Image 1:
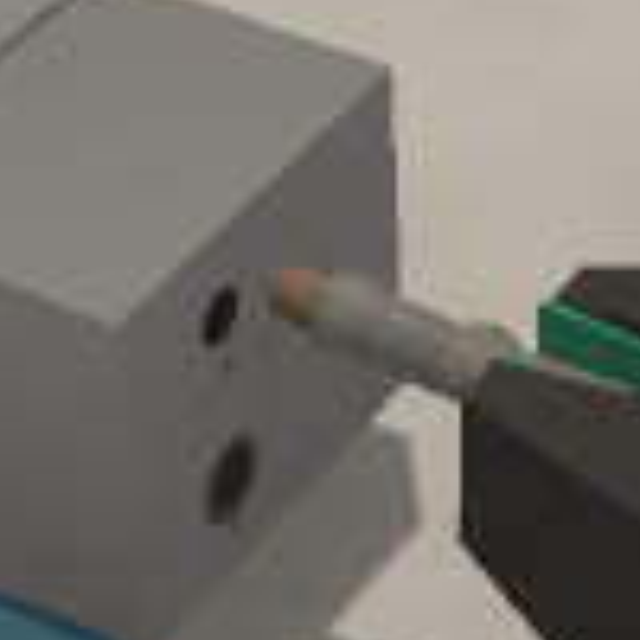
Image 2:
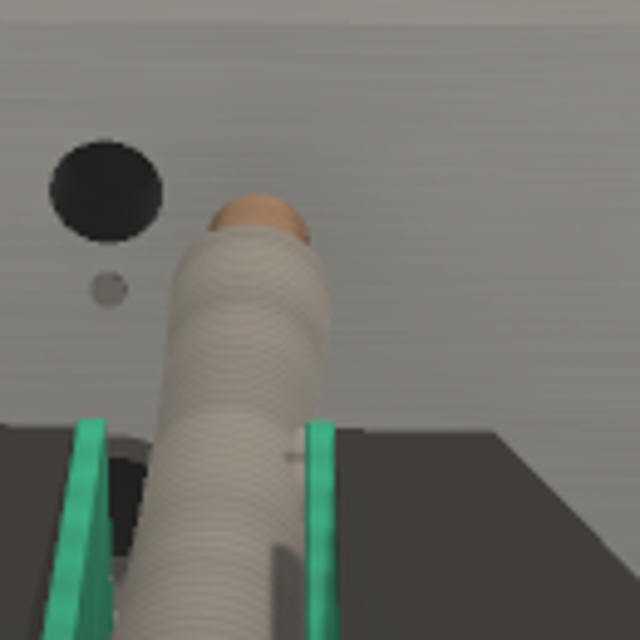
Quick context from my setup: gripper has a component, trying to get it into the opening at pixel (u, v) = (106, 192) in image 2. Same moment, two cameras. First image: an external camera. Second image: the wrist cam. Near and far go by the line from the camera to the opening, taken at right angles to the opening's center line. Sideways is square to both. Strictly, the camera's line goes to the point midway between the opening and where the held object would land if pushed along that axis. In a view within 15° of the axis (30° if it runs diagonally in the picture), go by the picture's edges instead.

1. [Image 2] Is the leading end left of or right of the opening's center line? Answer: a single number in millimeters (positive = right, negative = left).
+8
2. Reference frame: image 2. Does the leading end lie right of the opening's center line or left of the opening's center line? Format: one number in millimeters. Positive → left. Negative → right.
-8
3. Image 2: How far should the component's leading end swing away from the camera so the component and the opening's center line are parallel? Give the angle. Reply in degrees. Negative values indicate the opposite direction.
0
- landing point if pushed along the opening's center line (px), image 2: (259, 221)
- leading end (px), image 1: (283, 289)
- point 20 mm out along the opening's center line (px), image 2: (65, 402)
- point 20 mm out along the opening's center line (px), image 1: (392, 384)
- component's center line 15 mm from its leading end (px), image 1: (407, 342)
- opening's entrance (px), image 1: (220, 317)
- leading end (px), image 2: (258, 237)
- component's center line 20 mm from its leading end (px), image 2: (231, 460)
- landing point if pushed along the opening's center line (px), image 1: (268, 284)
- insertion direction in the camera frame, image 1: [-0.84, -0.20, 0.50]
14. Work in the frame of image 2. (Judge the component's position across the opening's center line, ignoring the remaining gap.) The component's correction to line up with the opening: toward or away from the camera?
Toward
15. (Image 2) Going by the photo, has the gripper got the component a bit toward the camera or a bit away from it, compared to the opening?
A bit away from the camera, 1 mm.
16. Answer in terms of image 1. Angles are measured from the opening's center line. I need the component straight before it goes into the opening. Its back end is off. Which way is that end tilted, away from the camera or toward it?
Toward the camera.
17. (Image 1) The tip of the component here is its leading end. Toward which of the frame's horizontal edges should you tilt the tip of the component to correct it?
Toward the bottom edge
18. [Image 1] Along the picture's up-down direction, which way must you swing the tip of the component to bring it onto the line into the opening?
Downward
